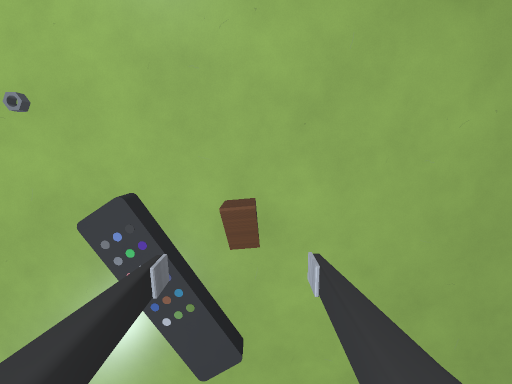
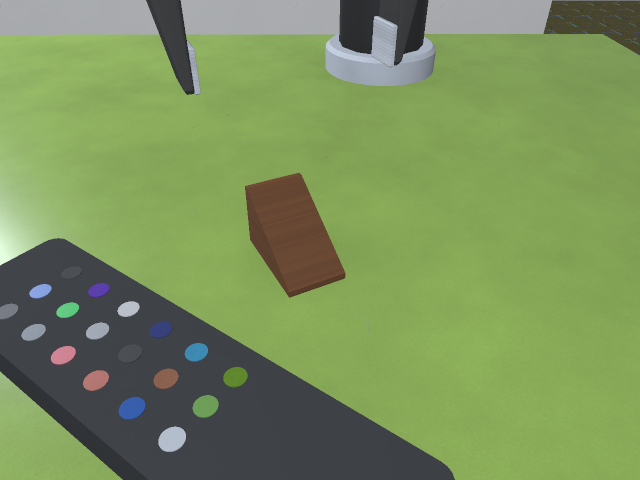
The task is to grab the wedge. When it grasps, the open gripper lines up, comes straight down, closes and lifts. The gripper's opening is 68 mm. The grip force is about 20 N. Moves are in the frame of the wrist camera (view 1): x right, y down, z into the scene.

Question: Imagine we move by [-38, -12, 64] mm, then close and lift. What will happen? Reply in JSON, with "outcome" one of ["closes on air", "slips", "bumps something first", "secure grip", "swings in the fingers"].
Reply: {"outcome": "bumps something first"}

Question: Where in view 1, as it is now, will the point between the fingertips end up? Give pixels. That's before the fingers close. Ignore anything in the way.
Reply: [196, 223]

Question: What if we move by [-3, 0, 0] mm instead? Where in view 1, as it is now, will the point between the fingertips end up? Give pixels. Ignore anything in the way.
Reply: [232, 266]

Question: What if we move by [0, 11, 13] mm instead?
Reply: [239, 278]
